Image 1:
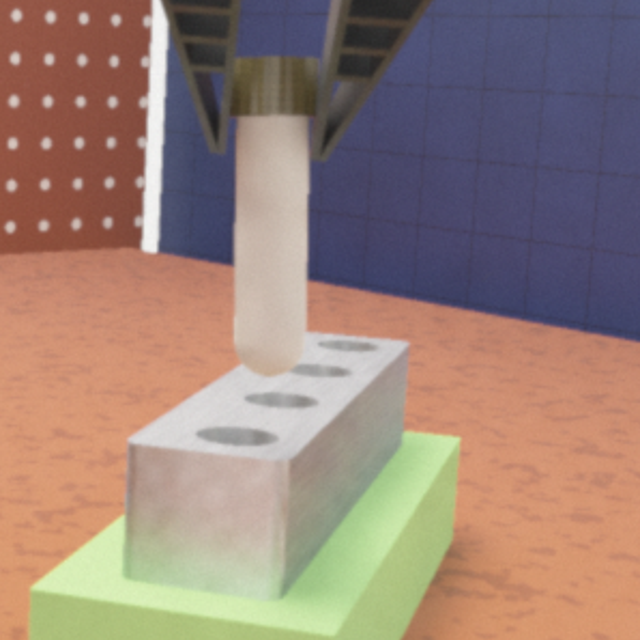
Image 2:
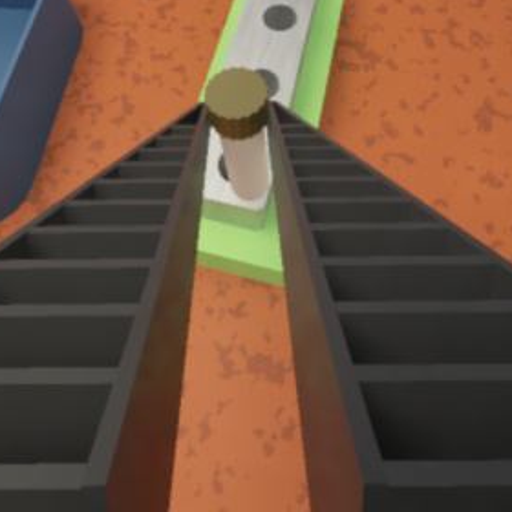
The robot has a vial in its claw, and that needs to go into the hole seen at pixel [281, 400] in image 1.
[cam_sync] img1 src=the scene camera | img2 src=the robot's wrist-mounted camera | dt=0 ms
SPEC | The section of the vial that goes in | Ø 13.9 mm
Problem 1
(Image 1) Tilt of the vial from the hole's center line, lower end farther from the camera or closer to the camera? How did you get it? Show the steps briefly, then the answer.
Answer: If it were straight, the vial would be seen about 79° from end-on
It's seen about 83° from end-on
Its upper end leans 83 - 79 = 4° farther from the camera, so its lower end points closer to the camera
=> closer
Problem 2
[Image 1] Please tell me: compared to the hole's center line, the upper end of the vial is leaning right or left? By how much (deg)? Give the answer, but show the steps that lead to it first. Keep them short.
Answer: Lower end at (269, 375)
50 mm back along its center line: (272, 120)
If it were straight, that would be at (283, 120)
The difference has a component of 11.3 px left
At about 5.21 px/mm, that's 11.3 / 5.21 = 2.2 mm
Its upper end leans asin(2.2 / 50) = 3° that way, so its lower end points right
=> 3 degrees left
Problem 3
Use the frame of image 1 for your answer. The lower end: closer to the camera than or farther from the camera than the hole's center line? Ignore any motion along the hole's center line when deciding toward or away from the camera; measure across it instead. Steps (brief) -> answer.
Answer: Image 1: lower end at (269, 375), hole at (281, 400)
Image 2: lower end at (250, 189), hole at (260, 84)
Let g be the gap along the axis, d the offset away from image 1's camera, and s the offset to the right in image 1
s ≈ -2.9 mm
In image 1 it looks 4.7 mm out along the axis: 0.98 g + 0.2 d = 4.7
In image 2 it looks -38.7 mm out along the axis: 0.54 g + 0.84 d - 0.02 s = -38.7
Solving: g = 16.4 mm, d = -56.7 mm
=> closer
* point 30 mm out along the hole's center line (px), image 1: (289, 271)
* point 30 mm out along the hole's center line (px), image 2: (260, 44)
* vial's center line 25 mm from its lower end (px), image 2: (245, 157)
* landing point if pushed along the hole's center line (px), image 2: (251, 204)
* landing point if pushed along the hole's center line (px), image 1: (264, 457)
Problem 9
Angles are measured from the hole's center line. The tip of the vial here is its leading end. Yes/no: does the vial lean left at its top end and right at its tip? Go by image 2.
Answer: yes
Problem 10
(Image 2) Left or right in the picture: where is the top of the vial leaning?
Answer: Left
